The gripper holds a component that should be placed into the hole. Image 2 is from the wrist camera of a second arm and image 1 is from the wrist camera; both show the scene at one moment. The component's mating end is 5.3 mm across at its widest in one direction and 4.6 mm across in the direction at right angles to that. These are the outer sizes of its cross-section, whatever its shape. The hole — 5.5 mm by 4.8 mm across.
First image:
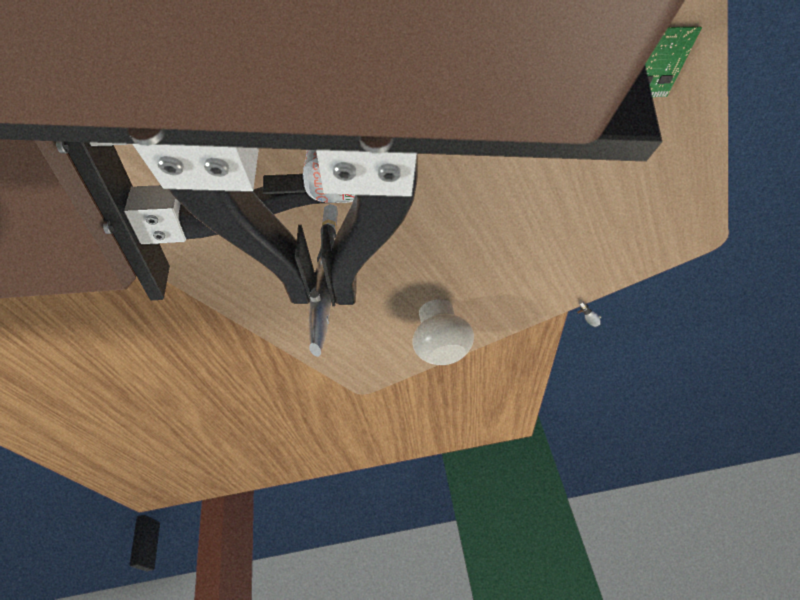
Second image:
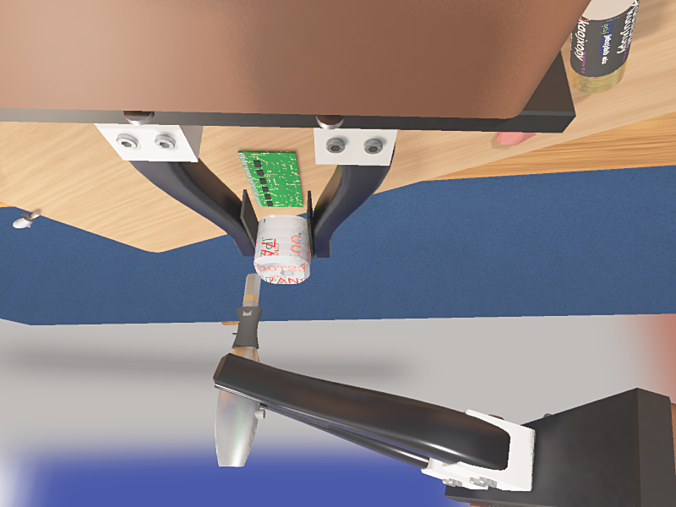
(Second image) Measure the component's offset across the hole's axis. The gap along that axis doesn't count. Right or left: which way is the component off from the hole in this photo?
It's off to the left.

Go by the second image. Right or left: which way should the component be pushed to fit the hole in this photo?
It should be pushed to the right.

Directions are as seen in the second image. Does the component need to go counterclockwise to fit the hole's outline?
No
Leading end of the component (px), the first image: x=331, y=209
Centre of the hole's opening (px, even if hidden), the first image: x=331, y=180
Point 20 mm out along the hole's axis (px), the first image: x=326, y=221
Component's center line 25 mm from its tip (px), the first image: x=325, y=261
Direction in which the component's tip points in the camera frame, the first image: [-0.01, -0.79, 0.61]
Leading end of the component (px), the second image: x=253, y=276
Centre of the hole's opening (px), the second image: x=287, y=273
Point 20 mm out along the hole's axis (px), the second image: x=283, y=328
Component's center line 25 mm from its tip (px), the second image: x=245, y=346
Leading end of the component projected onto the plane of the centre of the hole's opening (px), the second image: x=254, y=272
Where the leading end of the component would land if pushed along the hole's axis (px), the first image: x=331, y=206

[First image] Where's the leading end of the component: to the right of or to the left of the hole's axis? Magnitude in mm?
1.2 mm right

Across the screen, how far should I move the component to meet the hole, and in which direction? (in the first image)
1.2 mm to the left
